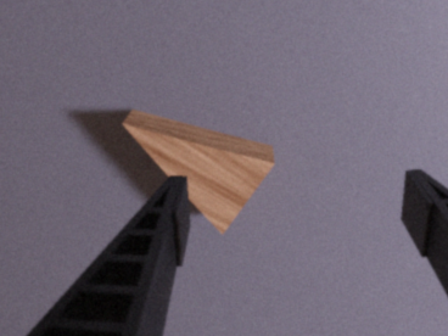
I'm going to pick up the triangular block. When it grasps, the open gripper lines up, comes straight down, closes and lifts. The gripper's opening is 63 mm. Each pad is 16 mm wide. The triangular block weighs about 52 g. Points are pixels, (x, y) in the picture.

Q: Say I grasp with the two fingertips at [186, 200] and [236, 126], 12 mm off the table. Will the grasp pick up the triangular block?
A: Yes.
